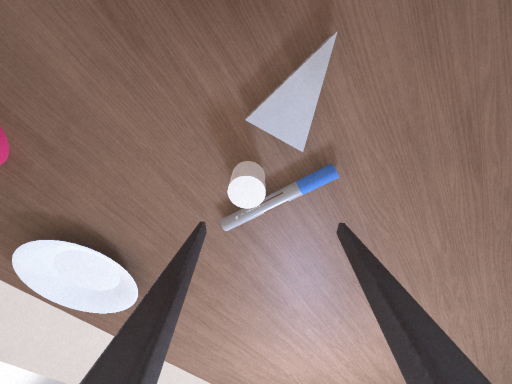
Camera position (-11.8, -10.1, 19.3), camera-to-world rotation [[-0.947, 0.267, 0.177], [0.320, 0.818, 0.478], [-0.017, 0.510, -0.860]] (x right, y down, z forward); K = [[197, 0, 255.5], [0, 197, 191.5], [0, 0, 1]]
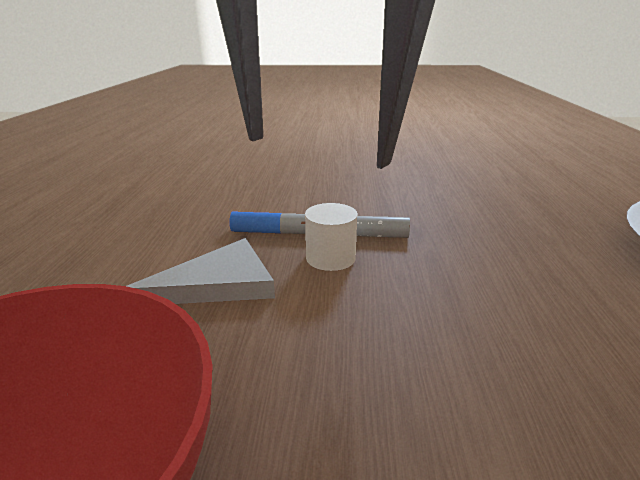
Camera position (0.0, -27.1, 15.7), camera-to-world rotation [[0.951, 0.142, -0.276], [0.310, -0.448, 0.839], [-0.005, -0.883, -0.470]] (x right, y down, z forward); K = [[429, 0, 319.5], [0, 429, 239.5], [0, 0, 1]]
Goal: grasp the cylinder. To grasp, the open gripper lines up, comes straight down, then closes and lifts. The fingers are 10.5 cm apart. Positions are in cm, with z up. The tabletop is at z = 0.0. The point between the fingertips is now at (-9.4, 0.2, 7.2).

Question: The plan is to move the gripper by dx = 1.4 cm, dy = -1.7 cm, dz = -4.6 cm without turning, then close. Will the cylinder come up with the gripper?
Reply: Yes
